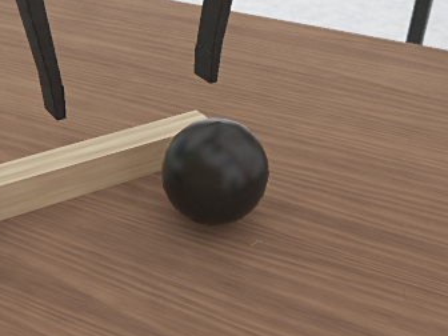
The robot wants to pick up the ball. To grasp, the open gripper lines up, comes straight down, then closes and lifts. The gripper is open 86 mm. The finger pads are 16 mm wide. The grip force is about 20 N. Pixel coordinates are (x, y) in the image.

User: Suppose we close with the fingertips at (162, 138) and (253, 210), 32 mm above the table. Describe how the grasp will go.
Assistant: It's held firmly, and lifts cleanly.
